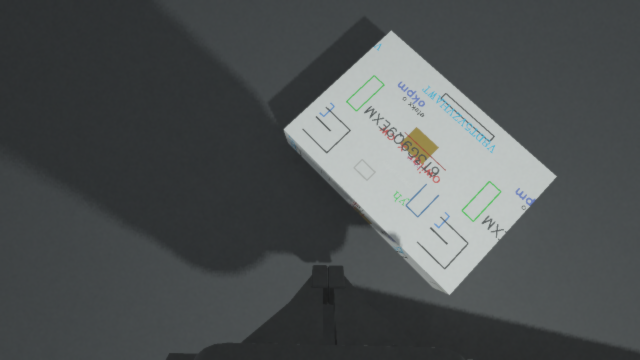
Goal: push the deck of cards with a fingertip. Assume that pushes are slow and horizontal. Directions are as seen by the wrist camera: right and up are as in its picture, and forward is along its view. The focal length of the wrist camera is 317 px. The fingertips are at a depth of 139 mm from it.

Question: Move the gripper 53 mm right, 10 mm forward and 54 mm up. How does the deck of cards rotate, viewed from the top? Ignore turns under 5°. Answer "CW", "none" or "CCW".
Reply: CCW
